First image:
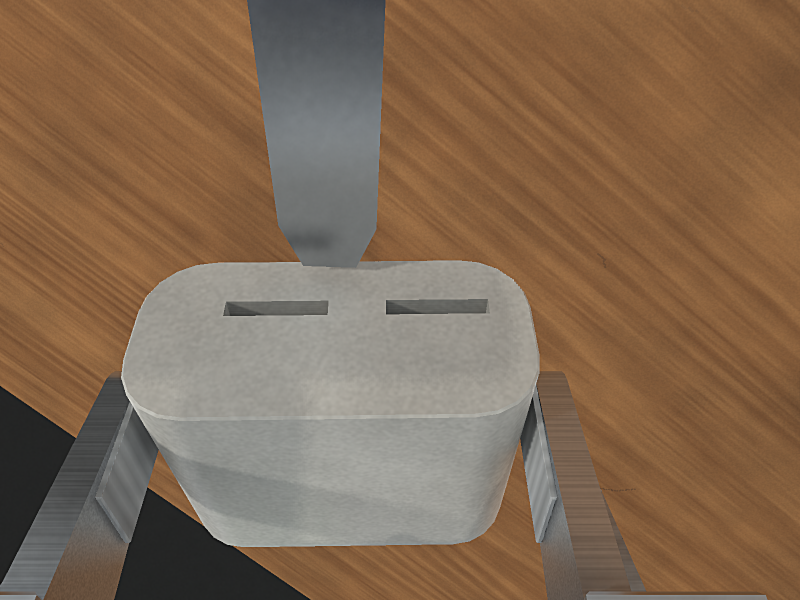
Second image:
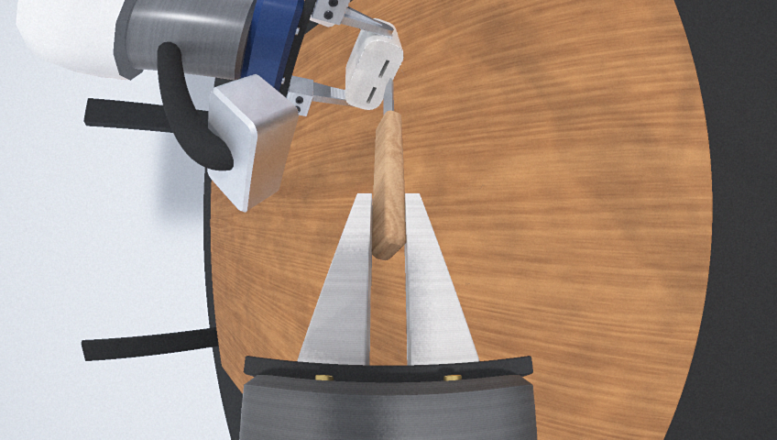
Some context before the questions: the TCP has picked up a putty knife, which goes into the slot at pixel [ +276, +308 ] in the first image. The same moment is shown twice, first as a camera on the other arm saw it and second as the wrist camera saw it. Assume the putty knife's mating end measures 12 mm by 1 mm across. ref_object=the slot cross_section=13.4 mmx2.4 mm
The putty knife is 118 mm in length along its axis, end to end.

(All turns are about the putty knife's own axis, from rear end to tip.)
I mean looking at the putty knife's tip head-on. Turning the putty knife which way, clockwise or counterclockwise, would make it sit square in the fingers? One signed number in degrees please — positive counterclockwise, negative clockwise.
-24
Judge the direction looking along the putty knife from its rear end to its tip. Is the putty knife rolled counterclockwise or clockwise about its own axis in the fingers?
Clockwise
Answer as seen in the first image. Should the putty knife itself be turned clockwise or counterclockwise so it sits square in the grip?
Counterclockwise
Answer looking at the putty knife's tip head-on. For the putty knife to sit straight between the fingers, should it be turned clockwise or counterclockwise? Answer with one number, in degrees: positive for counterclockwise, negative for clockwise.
-24
